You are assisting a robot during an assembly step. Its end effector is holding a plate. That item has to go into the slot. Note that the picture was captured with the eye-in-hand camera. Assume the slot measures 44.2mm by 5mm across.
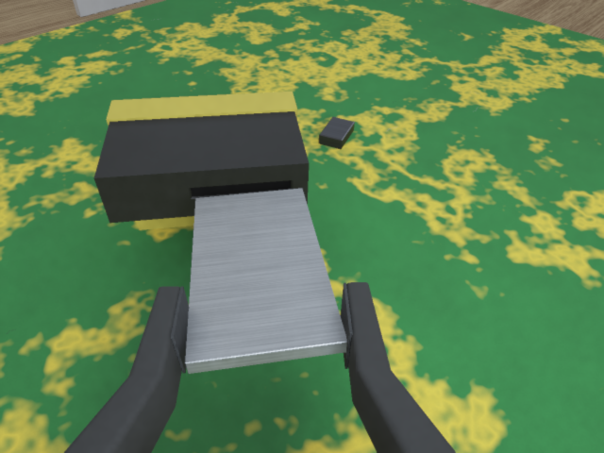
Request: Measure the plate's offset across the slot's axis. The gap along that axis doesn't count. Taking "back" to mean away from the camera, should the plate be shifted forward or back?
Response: back
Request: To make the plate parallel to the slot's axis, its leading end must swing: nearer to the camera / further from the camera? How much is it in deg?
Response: Nearer, 8°
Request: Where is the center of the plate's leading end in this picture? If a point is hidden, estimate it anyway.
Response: [250, 197]
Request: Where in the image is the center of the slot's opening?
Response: [241, 189]
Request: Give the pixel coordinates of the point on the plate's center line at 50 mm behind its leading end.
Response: [259, 277]
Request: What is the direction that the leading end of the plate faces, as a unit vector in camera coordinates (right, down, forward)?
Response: [-0.15, -0.57, 0.81]
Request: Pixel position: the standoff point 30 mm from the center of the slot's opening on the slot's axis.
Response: [246, 237]
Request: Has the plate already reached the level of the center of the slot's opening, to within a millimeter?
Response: No
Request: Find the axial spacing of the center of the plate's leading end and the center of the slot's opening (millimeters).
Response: 13 mm
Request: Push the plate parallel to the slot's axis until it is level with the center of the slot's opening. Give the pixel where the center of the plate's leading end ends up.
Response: [247, 178]
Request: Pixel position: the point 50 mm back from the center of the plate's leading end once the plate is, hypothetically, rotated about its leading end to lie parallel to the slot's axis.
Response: [260, 292]
